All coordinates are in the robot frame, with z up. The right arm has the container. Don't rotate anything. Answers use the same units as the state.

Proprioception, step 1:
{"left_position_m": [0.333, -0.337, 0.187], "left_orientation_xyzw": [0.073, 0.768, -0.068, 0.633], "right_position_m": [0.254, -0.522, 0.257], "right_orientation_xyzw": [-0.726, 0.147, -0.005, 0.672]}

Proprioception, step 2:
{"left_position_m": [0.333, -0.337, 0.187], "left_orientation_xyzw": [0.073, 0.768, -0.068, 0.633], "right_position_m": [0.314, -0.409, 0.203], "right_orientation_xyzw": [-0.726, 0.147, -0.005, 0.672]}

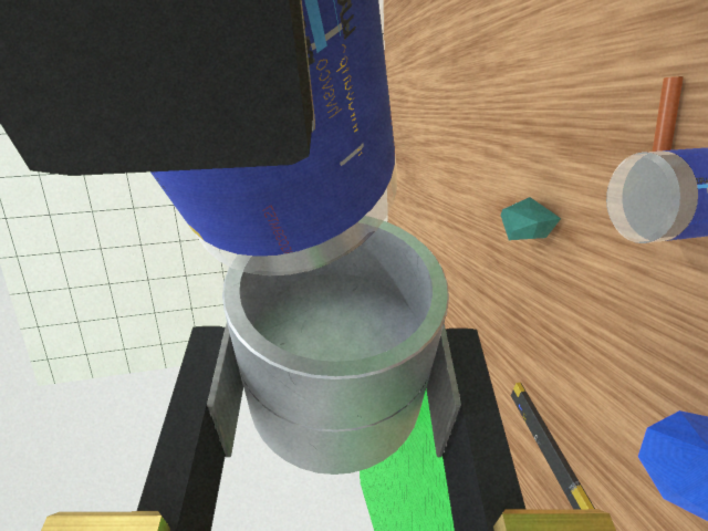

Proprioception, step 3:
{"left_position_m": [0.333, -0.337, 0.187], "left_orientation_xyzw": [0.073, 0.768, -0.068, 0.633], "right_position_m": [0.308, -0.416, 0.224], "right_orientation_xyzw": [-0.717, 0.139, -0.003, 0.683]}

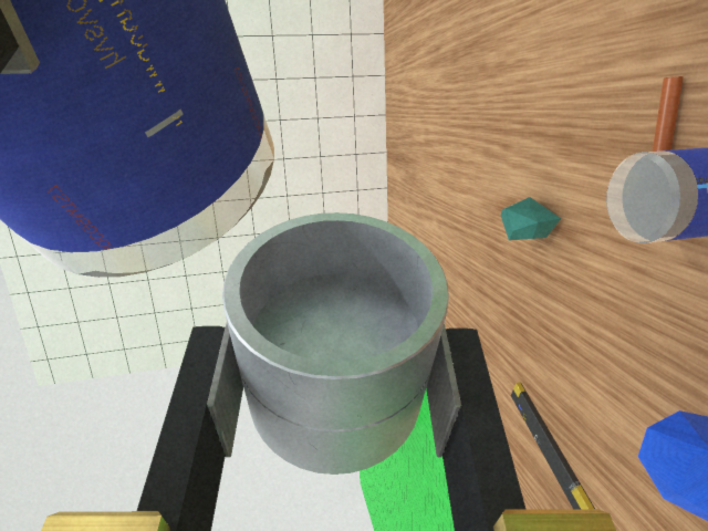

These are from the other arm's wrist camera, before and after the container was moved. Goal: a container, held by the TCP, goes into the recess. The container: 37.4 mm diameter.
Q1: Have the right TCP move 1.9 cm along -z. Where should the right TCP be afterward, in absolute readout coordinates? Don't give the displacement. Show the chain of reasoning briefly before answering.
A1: Now at [0.308, -0.416, 0.224]
Move by [0.000, 0.000, -0.019]
x: 0.308 + 0.000 = 0.308
y: -0.416 + 0.000 = -0.416
z: 0.224 - 0.019 = 0.205
So: [0.308, -0.416, 0.205]
